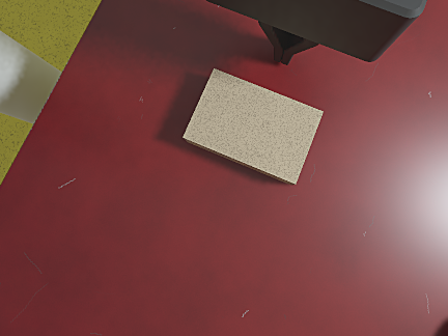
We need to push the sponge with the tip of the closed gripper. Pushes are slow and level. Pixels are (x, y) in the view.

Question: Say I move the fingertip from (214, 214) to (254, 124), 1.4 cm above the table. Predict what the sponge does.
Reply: It slides along with almost no turn.

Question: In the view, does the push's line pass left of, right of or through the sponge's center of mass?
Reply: Through it
